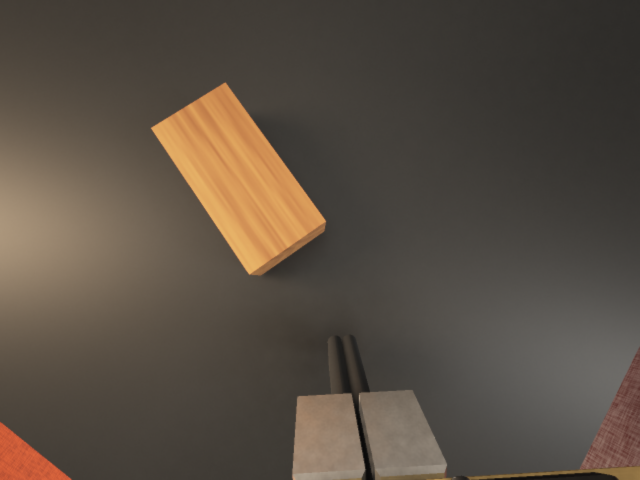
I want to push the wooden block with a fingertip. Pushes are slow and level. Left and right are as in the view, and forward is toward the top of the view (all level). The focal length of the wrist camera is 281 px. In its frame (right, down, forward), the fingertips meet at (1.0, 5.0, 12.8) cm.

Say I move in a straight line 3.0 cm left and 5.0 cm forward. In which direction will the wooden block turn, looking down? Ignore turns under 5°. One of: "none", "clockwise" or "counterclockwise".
none
